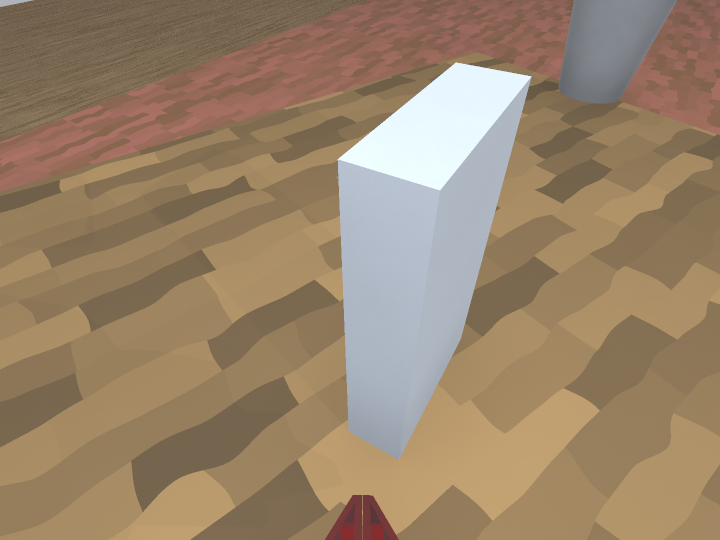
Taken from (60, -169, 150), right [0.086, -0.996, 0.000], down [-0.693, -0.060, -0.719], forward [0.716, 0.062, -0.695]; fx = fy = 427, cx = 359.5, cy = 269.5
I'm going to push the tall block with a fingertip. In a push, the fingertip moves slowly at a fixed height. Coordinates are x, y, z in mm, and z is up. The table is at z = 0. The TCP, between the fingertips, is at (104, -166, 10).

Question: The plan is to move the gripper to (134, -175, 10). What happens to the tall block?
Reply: It slides along with almost no turn.

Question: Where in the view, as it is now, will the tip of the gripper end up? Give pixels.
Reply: (395, 412)

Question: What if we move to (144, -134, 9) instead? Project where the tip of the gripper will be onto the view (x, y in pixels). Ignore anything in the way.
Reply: (286, 379)
